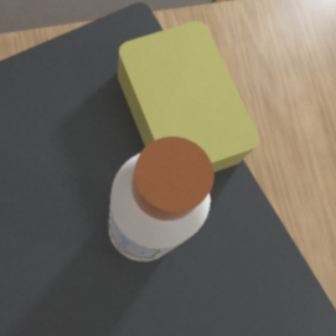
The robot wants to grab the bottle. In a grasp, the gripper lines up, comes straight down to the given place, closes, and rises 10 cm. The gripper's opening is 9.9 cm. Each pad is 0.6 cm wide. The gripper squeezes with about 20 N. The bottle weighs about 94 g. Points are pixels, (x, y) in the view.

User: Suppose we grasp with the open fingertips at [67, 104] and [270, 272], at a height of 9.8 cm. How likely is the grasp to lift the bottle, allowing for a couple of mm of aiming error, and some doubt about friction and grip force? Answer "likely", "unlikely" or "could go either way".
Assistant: likely
